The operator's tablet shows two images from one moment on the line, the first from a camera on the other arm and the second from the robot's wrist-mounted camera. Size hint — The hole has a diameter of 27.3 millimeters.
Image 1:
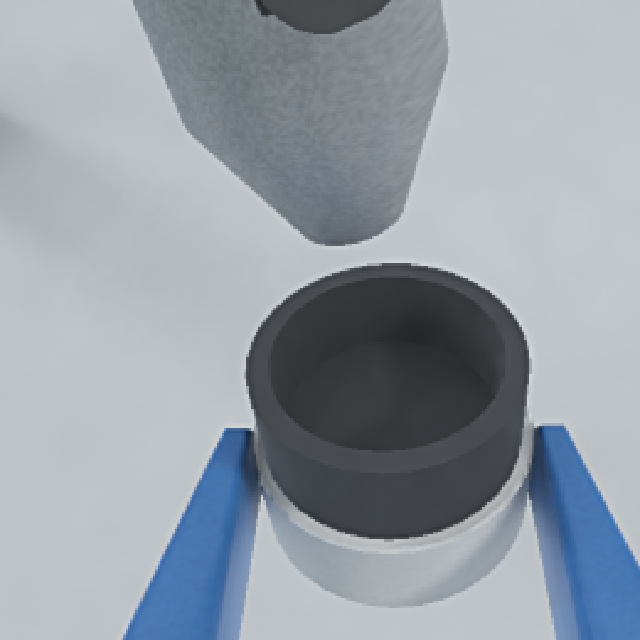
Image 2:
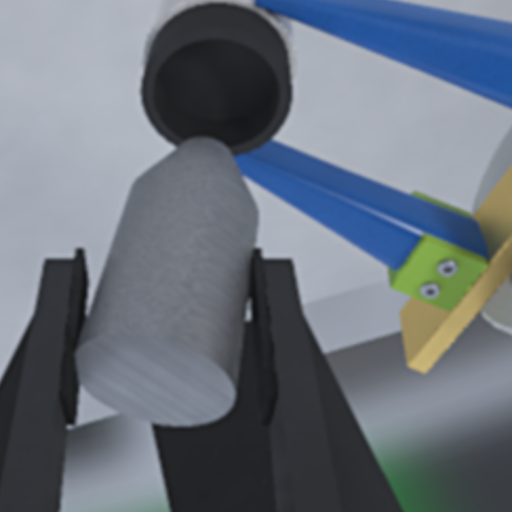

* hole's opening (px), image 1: x=386, y=354
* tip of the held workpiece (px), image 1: x=351, y=213
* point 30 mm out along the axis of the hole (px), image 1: x=368, y=122
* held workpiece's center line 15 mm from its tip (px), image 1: x=310, y=68
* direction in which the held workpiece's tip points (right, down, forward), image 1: [0.22, 0.74, 0.64]
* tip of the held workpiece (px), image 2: x=205, y=157
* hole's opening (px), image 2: x=215, y=96
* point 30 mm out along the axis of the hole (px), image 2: x=209, y=181
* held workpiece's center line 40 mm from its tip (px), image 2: x=163, y=335
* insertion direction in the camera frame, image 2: [0.10, -0.54, 0.83]
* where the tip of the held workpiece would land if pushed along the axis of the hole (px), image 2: x=210, y=104
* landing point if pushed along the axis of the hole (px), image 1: x=365, y=353

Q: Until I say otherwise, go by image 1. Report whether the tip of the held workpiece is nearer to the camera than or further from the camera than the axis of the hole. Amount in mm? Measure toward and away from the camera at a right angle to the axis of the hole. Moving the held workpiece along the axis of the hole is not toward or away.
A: further, 0.5 mm

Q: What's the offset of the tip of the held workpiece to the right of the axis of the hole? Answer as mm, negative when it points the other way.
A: -2.3

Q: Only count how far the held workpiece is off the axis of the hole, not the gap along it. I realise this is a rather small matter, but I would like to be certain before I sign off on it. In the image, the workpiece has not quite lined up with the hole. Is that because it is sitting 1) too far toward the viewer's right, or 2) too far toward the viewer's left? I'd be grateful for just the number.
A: 2

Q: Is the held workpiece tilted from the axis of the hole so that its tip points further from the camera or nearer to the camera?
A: nearer

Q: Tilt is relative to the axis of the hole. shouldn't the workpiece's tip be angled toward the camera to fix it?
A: no

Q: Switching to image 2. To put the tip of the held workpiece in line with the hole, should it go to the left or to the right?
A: right

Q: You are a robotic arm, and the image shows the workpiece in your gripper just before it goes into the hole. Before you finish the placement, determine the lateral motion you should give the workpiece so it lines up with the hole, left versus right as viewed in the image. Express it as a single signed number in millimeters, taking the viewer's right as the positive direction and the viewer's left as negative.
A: +1.0 mm

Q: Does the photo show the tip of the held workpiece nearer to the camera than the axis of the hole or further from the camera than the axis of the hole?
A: further
